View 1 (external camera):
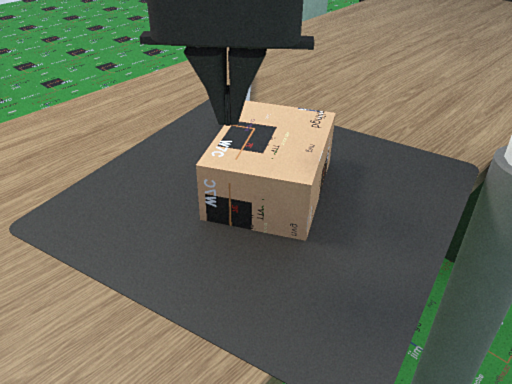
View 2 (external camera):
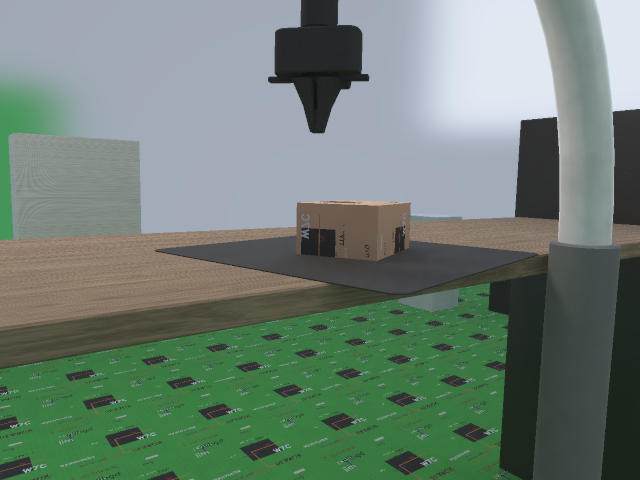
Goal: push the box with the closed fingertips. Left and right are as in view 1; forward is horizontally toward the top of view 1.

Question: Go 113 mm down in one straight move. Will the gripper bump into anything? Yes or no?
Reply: No
